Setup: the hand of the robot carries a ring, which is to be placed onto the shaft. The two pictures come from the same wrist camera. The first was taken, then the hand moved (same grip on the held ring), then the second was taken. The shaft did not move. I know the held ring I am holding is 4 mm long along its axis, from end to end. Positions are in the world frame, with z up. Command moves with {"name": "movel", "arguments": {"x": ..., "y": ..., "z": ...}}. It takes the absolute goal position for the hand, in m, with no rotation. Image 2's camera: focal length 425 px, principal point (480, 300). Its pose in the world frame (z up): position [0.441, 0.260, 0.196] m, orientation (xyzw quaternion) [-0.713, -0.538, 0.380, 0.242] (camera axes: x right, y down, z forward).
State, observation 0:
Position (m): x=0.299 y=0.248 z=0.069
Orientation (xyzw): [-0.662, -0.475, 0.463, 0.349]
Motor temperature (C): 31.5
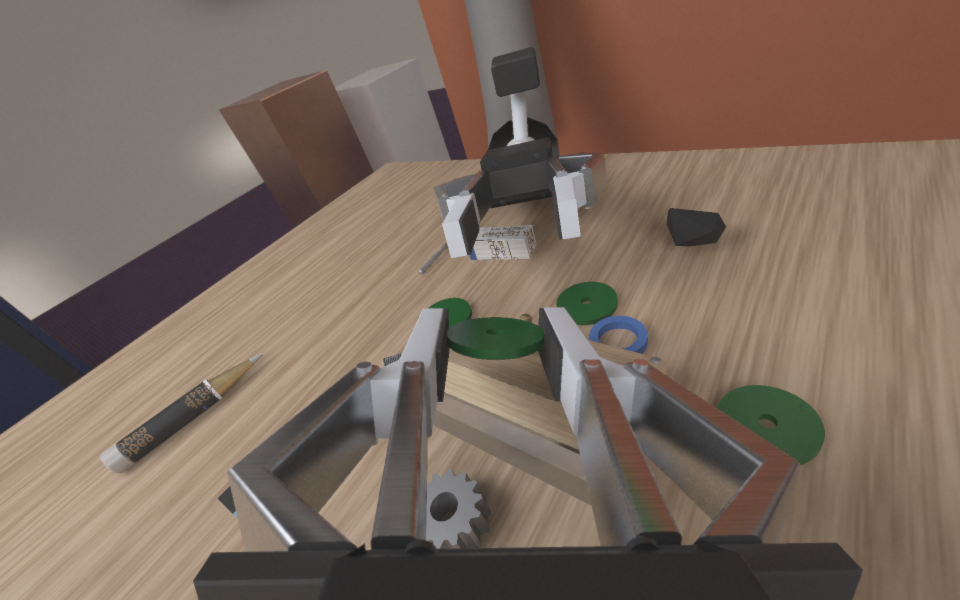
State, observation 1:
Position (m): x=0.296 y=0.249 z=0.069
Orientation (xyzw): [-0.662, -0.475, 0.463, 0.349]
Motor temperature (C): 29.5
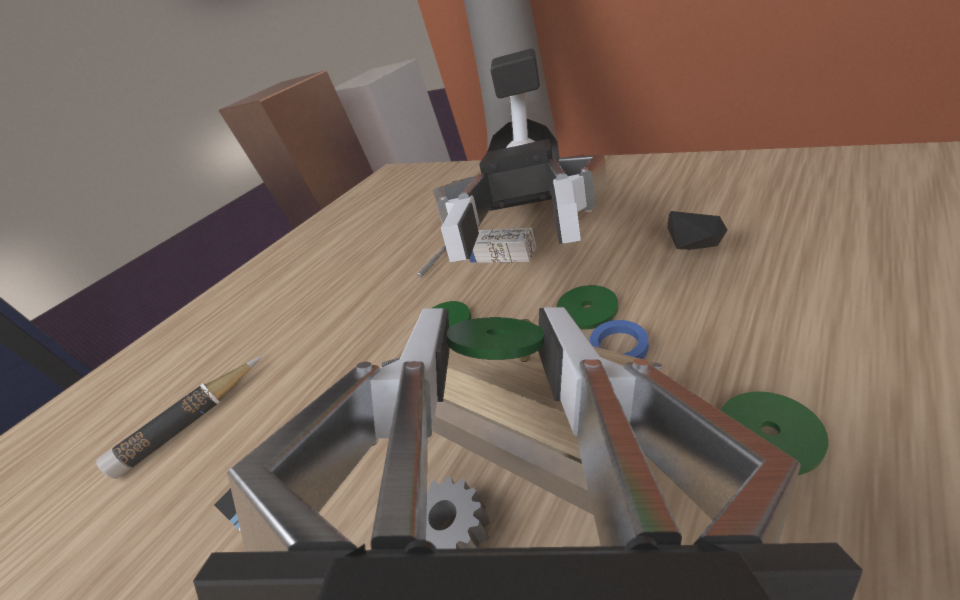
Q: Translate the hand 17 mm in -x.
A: {"name": "movel", "arguments": {"x": 0.279, "y": 0.249, "z": 0.069}}

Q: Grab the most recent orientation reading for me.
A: [-0.662, -0.475, 0.463, 0.349]
